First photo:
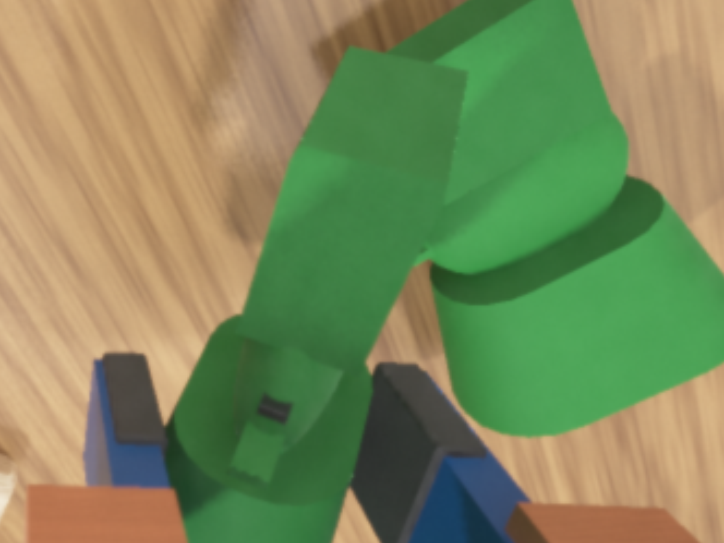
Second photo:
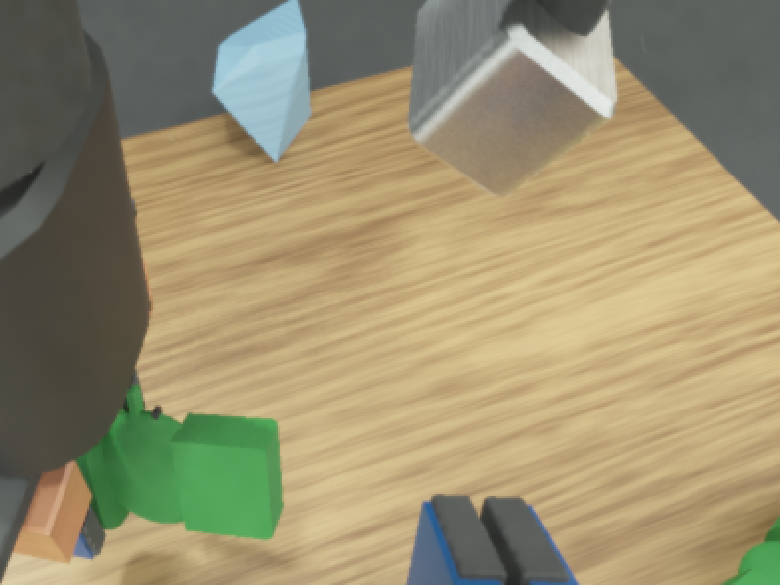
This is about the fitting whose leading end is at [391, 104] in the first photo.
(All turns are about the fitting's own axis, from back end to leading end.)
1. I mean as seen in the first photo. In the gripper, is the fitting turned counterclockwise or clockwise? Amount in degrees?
Clockwise, 27 degrees

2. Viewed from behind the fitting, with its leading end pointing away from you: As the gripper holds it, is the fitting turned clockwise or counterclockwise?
Counterclockwise
